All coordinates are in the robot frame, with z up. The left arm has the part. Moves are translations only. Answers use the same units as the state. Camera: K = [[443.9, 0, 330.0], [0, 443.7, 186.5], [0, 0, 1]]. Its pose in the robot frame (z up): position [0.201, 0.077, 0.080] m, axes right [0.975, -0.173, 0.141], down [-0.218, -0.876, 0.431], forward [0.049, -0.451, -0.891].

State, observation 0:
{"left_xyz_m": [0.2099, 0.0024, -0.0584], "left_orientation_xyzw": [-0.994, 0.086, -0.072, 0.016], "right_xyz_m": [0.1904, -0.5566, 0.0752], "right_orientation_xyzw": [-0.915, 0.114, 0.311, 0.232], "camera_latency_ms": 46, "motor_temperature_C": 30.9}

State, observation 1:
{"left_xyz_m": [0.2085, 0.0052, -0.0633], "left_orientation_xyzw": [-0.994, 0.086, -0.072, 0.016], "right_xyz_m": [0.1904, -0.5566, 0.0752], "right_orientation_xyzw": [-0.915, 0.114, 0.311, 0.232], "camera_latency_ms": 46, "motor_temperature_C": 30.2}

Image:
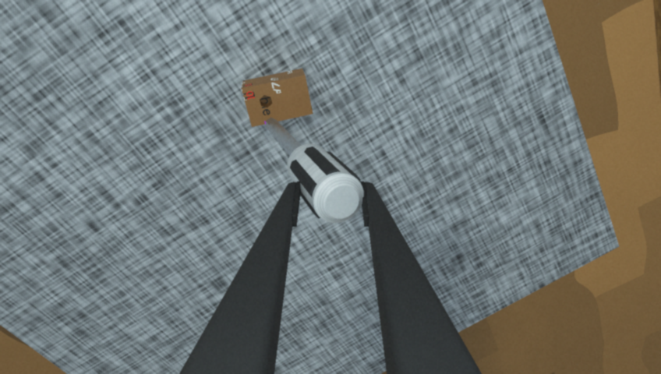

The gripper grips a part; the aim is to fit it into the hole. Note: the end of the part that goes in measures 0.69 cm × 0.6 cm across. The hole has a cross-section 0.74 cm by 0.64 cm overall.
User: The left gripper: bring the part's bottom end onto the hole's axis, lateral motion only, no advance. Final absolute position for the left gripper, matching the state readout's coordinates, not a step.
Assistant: [0.2083, 0.0157, -0.0633]
